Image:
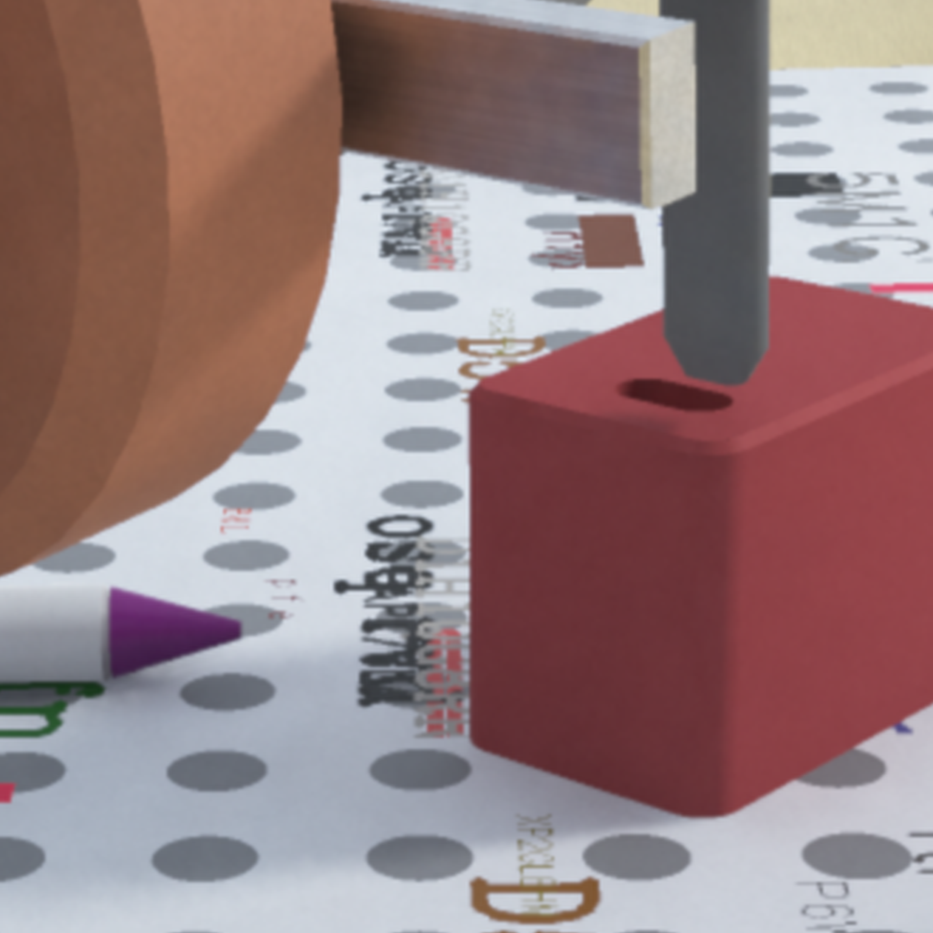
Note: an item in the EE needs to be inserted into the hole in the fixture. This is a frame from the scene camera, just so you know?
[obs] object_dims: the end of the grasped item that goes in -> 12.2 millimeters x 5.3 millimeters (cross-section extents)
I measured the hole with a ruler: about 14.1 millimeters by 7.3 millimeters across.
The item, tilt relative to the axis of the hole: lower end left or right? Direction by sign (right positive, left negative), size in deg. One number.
2

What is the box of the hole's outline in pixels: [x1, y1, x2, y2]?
[613, 378, 733, 411]

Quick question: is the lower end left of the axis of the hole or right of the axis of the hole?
right

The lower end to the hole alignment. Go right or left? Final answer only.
left

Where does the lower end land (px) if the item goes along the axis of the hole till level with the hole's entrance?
[715, 415]

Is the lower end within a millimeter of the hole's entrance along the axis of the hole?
no

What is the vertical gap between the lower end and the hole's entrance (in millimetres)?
4 mm

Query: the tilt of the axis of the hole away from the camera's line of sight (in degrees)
72°

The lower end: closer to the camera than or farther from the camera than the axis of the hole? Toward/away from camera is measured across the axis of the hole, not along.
closer

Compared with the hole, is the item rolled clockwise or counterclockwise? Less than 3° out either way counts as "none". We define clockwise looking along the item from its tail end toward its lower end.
none

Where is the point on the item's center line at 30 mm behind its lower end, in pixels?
[714, 96]

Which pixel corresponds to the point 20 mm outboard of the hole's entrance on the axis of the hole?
[677, 212]

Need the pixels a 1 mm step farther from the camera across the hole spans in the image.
2.9

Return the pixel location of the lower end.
[716, 376]

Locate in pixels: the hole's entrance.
[673, 395]

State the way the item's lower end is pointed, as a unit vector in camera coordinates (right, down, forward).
[0.08, 0.90, 0.44]

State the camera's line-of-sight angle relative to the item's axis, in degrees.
70°
